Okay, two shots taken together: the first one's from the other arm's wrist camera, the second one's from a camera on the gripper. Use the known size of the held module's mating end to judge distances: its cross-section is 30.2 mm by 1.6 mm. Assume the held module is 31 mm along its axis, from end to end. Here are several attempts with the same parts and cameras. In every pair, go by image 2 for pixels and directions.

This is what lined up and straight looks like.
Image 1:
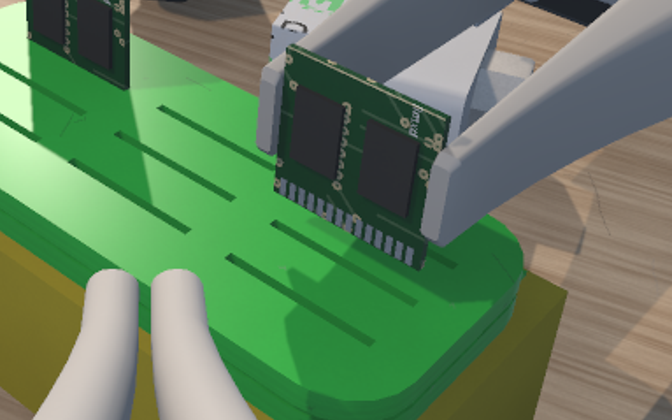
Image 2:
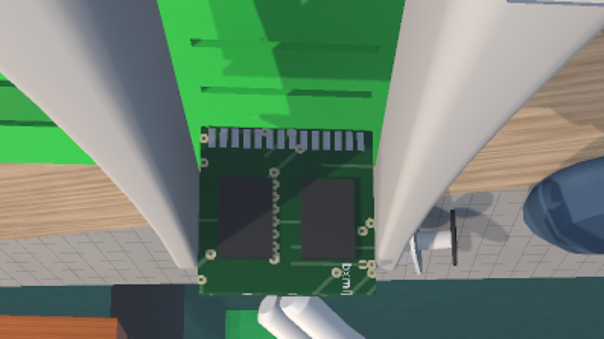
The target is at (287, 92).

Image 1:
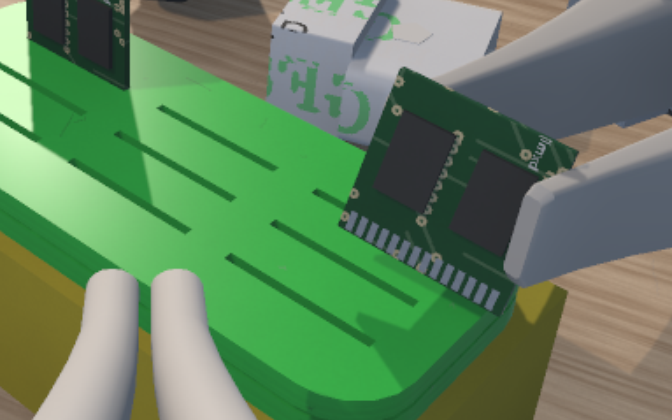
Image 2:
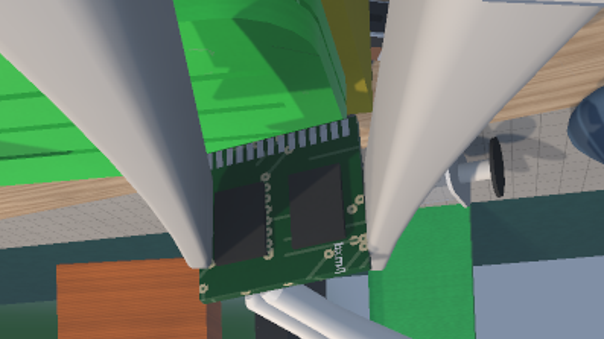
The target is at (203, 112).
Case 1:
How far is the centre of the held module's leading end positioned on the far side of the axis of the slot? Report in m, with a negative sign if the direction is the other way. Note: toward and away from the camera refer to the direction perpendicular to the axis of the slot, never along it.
-0.005
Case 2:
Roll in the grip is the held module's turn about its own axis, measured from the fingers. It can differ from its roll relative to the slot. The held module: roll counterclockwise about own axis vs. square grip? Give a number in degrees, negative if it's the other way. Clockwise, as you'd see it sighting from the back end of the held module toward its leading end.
20
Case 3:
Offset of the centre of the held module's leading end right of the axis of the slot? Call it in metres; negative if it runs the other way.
0.013

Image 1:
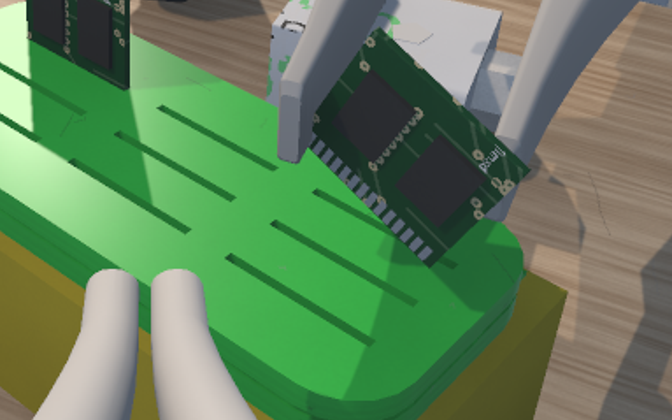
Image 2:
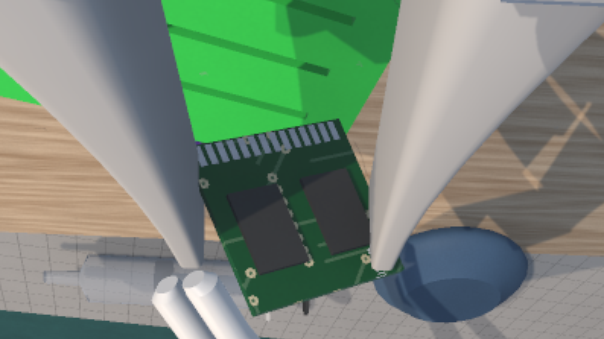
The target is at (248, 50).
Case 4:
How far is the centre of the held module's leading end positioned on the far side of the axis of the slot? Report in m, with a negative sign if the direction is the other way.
0.002
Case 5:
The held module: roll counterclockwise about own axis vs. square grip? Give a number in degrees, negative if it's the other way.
-20
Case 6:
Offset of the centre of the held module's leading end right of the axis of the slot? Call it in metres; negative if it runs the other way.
0.003

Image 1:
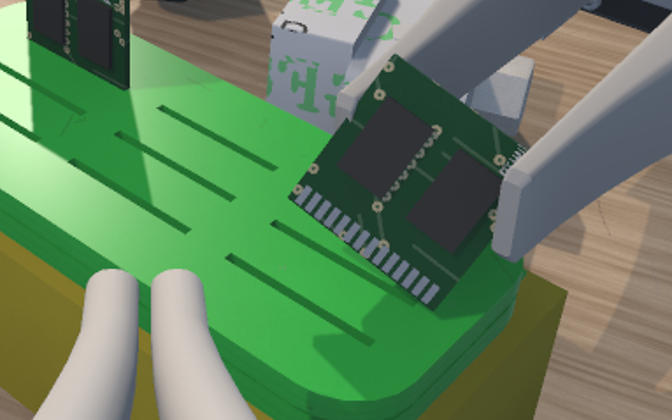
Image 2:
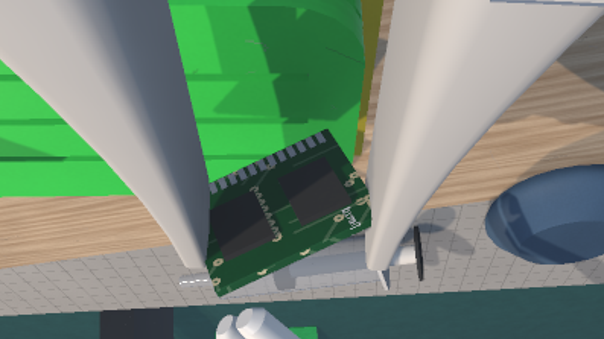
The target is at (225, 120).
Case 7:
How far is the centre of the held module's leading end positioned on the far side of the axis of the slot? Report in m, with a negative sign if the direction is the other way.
0.003
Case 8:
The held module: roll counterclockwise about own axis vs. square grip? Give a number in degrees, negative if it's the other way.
20
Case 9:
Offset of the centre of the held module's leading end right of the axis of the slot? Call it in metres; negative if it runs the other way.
0.005

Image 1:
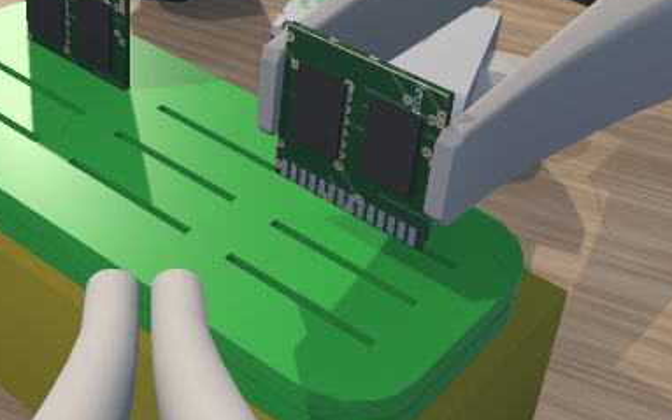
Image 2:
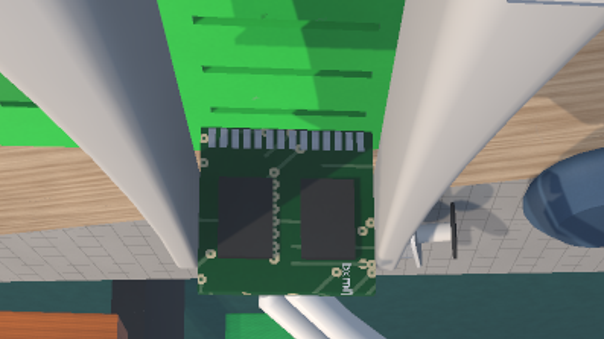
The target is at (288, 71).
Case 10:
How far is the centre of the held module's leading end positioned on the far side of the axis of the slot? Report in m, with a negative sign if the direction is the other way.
0.000
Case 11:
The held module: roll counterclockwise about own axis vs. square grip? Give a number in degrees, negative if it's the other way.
0
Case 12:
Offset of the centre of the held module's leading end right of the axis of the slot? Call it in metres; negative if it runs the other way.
0.000

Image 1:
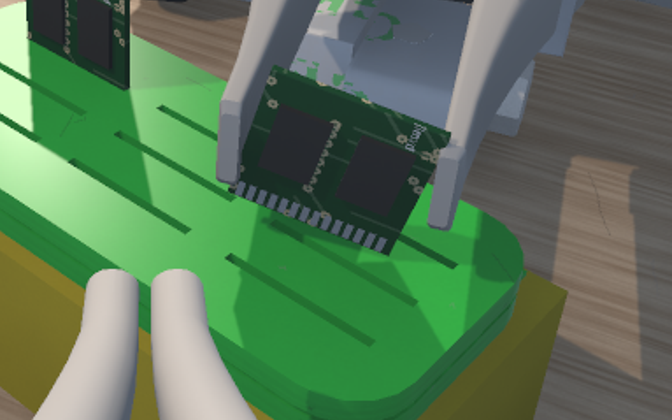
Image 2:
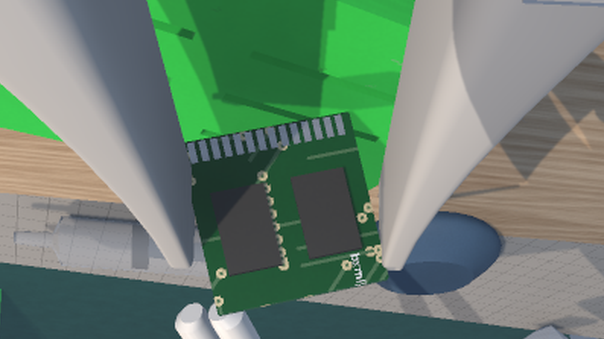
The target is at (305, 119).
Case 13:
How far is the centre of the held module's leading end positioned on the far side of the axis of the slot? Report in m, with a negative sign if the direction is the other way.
-0.003
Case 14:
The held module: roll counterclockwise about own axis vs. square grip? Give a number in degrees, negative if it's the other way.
-1
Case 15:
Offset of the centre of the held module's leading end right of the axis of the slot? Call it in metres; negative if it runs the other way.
-0.007
